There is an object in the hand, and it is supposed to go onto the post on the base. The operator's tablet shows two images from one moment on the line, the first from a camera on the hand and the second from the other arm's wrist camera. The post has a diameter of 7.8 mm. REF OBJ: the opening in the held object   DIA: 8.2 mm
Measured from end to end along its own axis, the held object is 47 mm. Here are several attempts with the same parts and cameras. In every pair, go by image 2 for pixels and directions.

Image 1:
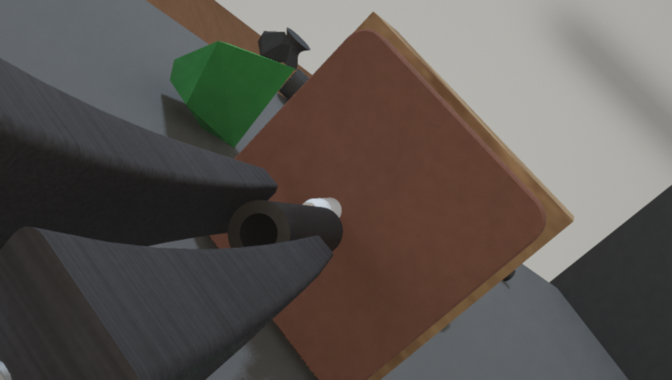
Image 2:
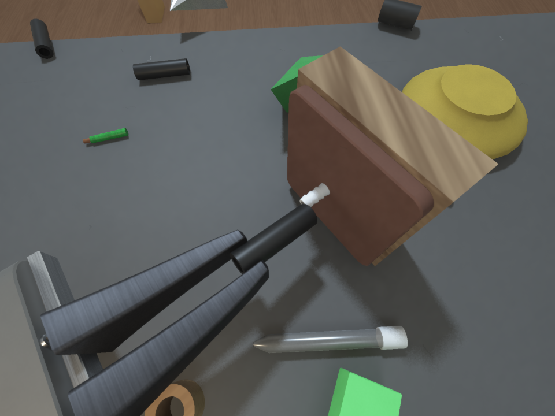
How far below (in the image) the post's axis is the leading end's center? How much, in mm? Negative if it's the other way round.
6.2
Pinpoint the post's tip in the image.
(303, 204)
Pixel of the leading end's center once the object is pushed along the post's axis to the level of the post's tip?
(310, 212)

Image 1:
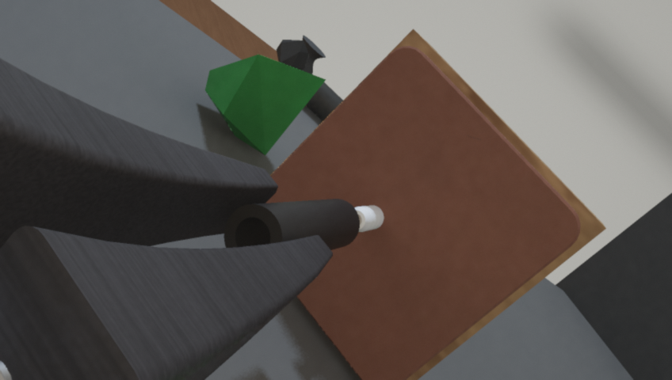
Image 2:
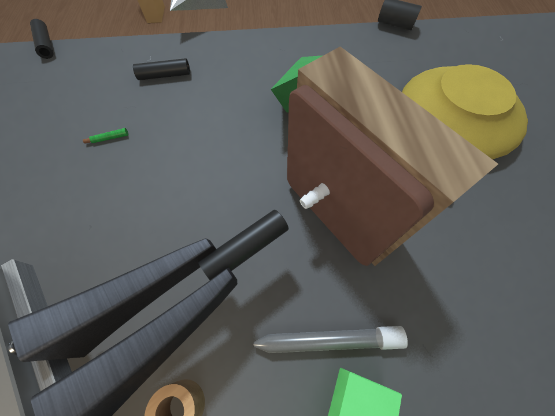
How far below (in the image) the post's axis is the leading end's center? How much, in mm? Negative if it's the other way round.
0.0
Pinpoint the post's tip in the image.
(303, 204)
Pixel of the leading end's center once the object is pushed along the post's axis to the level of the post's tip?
(303, 204)

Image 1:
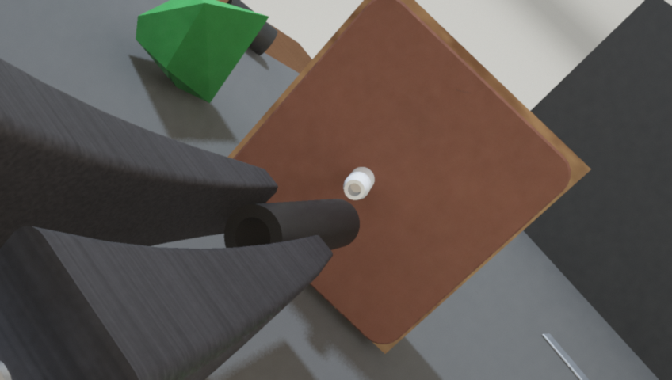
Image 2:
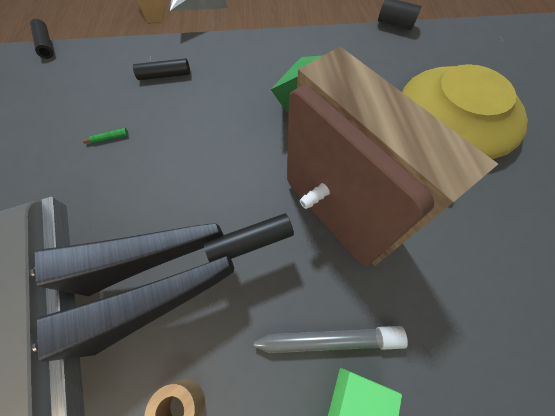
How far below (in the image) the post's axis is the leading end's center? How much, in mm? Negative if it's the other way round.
4.7
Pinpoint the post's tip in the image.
(303, 204)
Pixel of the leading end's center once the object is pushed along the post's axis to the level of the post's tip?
(305, 213)

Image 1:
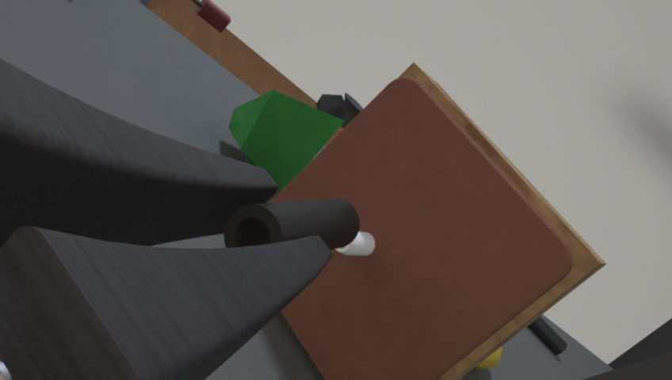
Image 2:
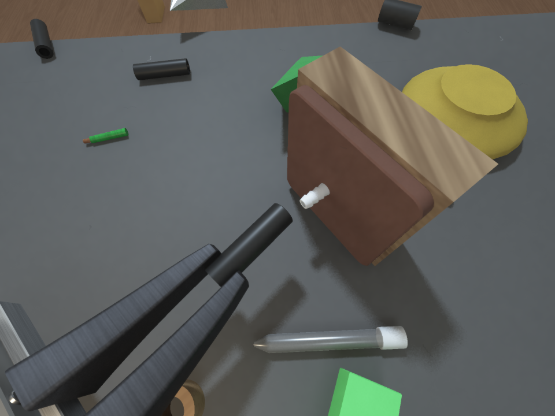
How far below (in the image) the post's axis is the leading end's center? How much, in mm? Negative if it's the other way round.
-2.4
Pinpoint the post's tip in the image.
(303, 204)
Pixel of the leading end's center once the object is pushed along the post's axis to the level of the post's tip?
(304, 198)
